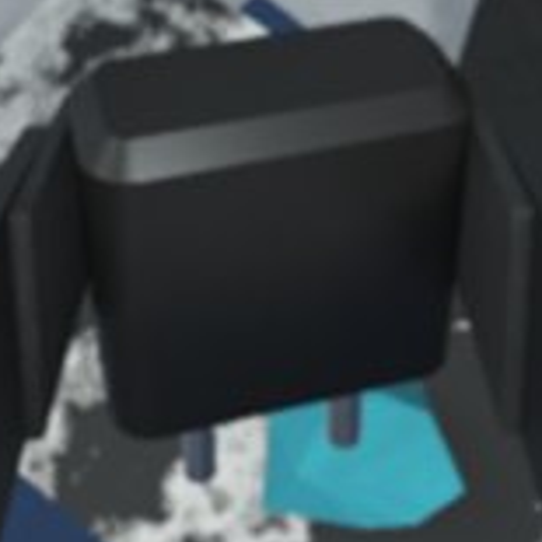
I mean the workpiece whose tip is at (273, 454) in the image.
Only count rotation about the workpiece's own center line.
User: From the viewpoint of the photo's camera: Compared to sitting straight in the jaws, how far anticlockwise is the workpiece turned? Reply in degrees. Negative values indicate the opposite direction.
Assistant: 15

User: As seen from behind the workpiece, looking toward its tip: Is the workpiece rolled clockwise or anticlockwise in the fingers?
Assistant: Anticlockwise

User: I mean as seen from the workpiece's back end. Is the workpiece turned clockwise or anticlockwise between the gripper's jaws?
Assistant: Anticlockwise

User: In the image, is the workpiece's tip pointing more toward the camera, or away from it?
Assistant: Away

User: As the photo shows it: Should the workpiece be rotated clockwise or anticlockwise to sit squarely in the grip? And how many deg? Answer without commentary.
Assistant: Clockwise, 15°
